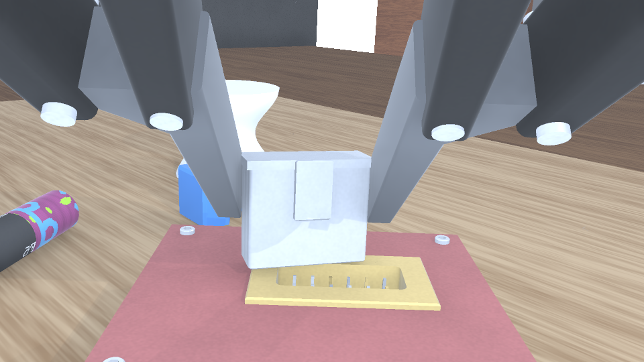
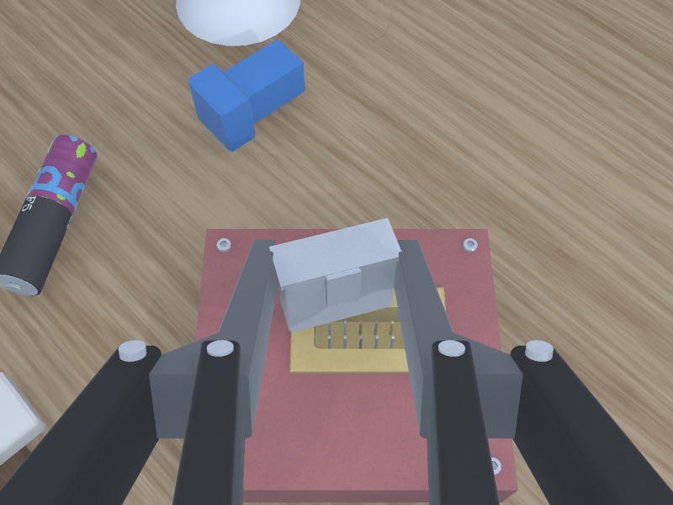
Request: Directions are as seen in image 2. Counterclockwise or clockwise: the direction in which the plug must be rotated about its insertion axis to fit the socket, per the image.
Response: clockwise

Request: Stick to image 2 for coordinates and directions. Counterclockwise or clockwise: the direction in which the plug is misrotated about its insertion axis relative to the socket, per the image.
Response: counterclockwise

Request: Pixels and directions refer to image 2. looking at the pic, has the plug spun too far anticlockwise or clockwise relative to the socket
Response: anticlockwise

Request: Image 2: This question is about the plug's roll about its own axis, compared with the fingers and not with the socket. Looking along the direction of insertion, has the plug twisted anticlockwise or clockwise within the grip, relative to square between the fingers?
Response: anticlockwise

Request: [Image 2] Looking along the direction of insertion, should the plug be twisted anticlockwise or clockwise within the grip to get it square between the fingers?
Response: clockwise

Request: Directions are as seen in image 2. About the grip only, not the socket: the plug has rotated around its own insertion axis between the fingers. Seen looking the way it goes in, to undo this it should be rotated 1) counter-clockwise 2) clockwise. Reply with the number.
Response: 2

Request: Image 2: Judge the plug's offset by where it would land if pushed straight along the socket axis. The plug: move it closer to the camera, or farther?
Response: Closer

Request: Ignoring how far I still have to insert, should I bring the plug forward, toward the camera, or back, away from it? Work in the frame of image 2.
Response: I should bring it forward.

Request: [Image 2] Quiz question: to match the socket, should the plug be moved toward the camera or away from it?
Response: Toward it

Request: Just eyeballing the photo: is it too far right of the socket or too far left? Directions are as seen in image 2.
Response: It's too far left.

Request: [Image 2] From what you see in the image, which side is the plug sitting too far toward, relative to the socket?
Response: The left

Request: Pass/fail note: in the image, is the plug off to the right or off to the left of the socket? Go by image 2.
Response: Off to the left

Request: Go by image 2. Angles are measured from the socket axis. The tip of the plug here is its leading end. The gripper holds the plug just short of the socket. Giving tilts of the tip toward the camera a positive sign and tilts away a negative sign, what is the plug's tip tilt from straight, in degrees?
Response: +4.9°

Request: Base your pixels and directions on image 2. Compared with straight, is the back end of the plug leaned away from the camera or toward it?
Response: Away from the camera

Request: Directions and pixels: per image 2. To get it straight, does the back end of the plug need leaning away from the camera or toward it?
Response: Toward the camera
